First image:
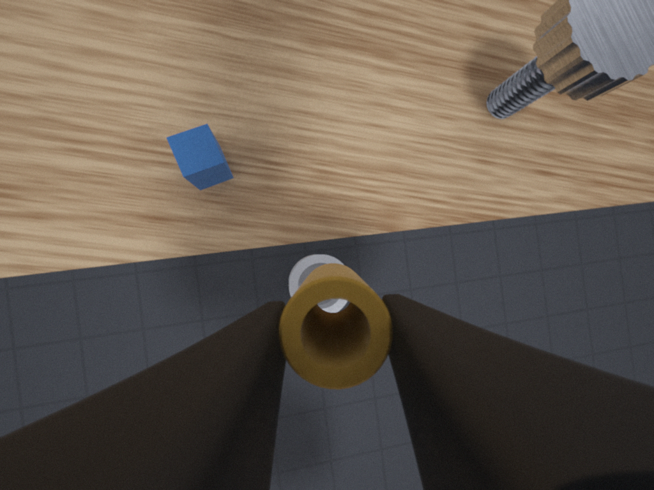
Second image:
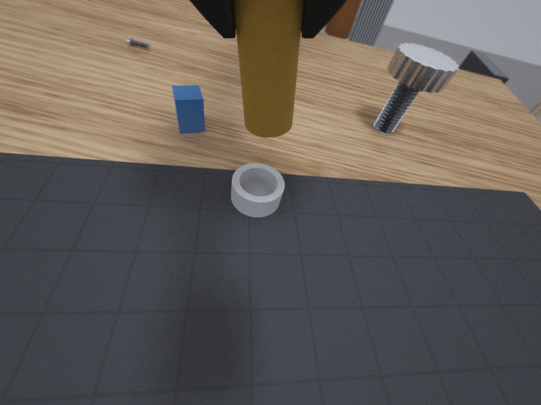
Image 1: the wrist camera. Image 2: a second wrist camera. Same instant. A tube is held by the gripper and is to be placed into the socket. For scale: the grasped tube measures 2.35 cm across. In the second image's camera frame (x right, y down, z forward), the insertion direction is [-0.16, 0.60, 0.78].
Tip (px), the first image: (333, 293)
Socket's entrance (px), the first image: (320, 285)
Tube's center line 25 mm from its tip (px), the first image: (333, 307)
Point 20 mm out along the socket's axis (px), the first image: (326, 290)
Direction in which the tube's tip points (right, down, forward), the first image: [0.02, 0.00, 1.00]
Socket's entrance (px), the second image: (258, 181)
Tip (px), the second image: (268, 122)
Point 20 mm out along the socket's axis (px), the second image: (263, 157)
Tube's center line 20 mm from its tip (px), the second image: (268, 81)
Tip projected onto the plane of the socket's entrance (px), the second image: (257, 179)
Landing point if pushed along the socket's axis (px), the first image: (319, 283)

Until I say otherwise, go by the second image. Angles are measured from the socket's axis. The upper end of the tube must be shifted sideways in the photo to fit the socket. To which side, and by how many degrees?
Right, 9°

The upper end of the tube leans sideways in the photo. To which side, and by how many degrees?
Left, 9°

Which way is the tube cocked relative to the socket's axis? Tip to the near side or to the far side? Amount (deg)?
2 deg to the far side

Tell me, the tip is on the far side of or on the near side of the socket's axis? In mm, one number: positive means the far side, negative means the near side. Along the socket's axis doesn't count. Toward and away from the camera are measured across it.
+1.2

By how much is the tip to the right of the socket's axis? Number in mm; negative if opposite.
-0.8

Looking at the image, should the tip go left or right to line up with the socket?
Right

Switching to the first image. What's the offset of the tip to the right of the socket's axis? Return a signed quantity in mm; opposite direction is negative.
-0.8
